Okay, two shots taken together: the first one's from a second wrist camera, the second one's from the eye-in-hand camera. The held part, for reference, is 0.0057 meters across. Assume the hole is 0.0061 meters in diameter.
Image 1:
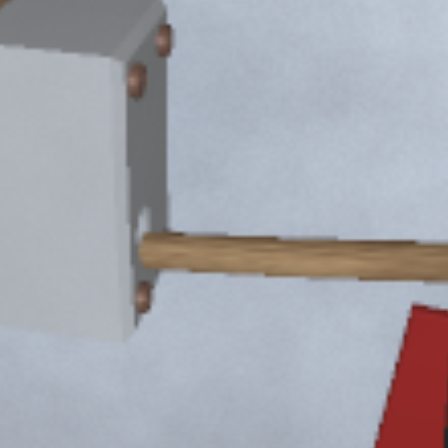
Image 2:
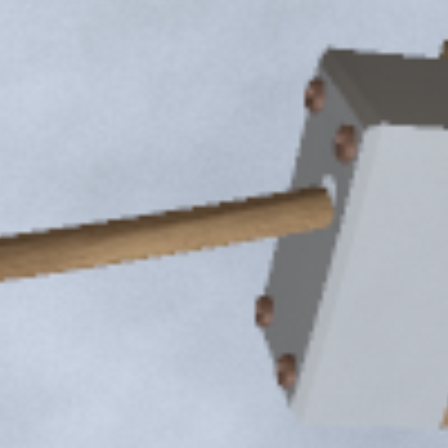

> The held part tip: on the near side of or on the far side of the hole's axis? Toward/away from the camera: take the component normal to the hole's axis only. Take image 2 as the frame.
near side
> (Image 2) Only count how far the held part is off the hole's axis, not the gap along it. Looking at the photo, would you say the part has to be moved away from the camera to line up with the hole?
Yes
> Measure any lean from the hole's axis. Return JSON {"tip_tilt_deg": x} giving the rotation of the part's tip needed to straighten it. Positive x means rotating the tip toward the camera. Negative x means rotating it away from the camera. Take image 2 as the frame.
{"tip_tilt_deg": 5}
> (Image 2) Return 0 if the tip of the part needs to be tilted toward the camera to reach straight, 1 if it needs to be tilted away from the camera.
0
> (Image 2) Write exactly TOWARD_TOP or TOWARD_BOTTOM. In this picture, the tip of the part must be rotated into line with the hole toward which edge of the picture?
TOWARD_BOTTOM
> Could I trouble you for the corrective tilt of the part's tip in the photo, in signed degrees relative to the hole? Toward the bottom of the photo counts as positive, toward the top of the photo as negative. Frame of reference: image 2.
+13°
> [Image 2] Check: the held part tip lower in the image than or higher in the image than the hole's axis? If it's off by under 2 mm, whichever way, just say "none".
none
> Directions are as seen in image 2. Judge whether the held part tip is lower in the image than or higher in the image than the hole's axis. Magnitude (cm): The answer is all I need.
lower, 0.1 cm
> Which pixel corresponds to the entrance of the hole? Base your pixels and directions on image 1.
(143, 228)
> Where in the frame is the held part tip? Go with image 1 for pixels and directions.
(147, 250)
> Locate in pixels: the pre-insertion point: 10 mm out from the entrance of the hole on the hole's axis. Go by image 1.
(206, 235)
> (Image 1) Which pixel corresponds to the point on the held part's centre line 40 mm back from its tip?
(405, 261)
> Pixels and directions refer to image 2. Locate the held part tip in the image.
(324, 206)
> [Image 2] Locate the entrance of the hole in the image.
(326, 199)
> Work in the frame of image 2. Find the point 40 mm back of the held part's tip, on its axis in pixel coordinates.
(34, 254)
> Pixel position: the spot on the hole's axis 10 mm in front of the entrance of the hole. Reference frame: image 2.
(258, 194)
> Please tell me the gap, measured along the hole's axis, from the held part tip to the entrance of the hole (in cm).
0.2 cm
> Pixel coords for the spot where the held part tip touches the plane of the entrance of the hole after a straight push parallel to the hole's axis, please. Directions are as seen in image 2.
(336, 206)
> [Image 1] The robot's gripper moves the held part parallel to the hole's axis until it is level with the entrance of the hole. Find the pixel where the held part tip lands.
(136, 248)
